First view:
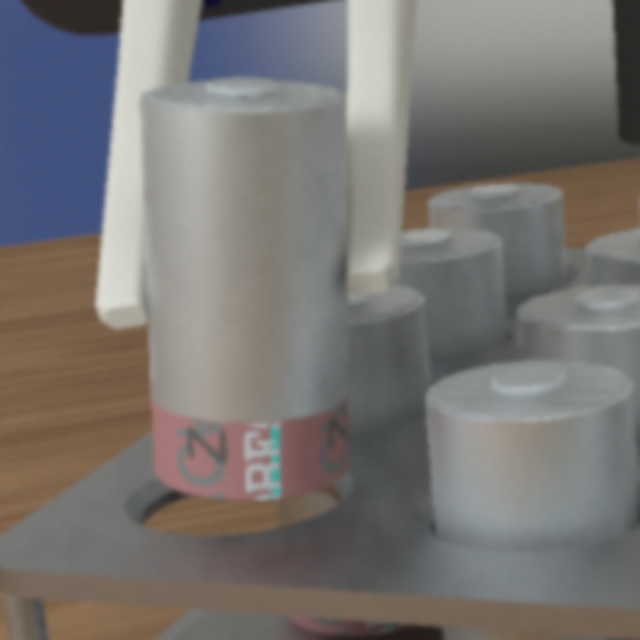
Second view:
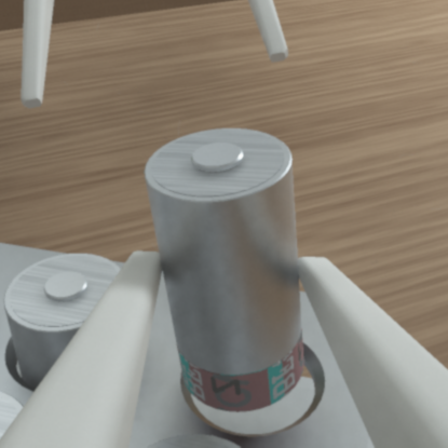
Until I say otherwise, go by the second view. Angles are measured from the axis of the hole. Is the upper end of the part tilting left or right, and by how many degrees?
Left, 5.0 degrees
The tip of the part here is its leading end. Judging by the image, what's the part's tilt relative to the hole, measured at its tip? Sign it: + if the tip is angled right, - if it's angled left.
5.0°
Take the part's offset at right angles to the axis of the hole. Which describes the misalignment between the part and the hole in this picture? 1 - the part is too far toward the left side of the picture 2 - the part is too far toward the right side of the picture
1
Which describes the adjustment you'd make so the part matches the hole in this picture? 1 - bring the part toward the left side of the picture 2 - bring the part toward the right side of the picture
2
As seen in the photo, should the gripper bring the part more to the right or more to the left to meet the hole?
It should bring it more to the right.
